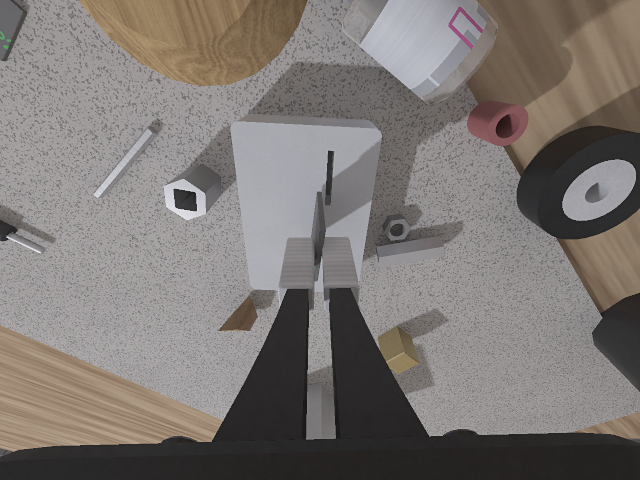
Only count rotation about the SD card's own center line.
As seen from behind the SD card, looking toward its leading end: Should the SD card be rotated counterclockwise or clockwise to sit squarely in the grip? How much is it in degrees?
Counterclockwise, 8°
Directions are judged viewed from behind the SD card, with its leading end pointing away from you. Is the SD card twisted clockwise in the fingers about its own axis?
Yes
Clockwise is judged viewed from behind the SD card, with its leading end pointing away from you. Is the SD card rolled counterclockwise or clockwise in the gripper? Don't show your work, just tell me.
Clockwise
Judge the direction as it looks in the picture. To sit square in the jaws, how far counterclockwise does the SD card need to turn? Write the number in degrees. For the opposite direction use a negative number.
8
